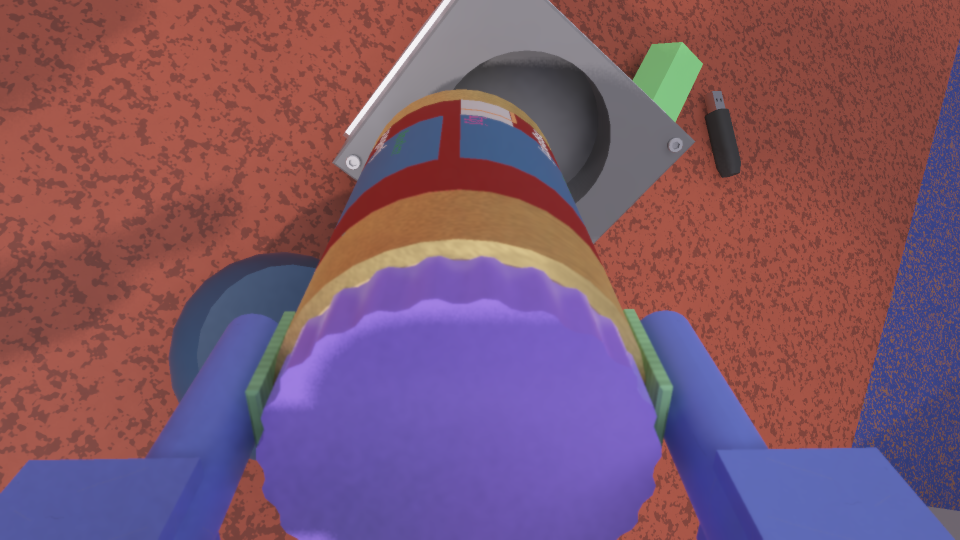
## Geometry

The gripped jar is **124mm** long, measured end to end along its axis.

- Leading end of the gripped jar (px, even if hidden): (462, 183)
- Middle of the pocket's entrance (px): (524, 141)
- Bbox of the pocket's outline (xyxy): [437, 50, 610, 222]
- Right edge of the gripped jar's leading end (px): (548, 168)
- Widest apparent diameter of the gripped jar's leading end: 174 px
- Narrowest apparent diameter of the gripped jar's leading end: 165 px
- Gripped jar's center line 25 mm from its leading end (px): (462, 212)
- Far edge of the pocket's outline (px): (535, 221)
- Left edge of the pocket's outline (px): (438, 157)
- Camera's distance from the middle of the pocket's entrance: 22.5 cm
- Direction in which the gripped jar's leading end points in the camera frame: [-0.02, -0.45, 0.89]
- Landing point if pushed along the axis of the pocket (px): (462, 159)

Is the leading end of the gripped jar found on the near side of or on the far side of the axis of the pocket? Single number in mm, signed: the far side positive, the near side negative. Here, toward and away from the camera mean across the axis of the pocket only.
2.5

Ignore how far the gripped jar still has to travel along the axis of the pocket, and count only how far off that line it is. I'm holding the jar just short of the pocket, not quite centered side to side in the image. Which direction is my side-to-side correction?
Rightward.

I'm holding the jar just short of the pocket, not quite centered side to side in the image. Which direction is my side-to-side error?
Leftward.

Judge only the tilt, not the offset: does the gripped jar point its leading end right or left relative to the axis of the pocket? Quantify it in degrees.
Right, 0.3°
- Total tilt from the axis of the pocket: 0.3°
